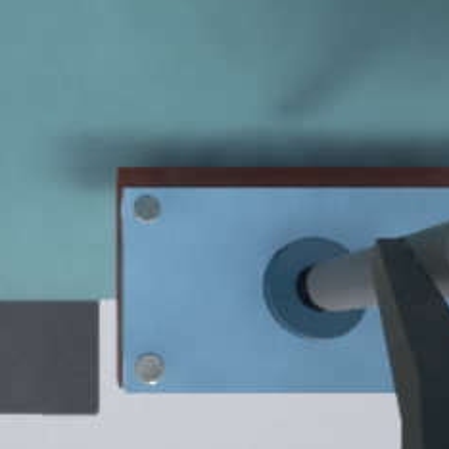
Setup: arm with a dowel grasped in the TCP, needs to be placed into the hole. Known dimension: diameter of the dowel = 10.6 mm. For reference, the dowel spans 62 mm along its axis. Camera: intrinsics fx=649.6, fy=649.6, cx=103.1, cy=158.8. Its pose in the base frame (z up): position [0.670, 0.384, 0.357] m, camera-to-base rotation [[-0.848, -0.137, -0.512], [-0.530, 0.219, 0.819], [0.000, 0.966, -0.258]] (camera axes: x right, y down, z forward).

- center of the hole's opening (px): (318, 287)
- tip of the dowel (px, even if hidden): (329, 286)
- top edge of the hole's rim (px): (312, 264)
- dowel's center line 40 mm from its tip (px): (414, 268)
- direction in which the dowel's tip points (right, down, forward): [0.00, 0.26, 0.97]
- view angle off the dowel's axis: 19.2°
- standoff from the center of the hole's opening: 9 mm
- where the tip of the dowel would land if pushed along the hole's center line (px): (316, 288)
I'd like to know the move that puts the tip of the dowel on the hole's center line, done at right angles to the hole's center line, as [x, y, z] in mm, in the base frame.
[-0.5, -0.3, -0.3]
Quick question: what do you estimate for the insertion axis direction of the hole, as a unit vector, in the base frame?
[-0.53, 0.85, 0.00]
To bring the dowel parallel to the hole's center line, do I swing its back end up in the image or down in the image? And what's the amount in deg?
0.0°
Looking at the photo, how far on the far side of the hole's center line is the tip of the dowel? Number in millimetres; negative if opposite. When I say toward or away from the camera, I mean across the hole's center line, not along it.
-1
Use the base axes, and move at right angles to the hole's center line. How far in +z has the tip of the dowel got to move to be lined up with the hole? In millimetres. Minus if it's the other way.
0
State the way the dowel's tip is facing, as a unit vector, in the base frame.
[-0.53, 0.85, 0.00]
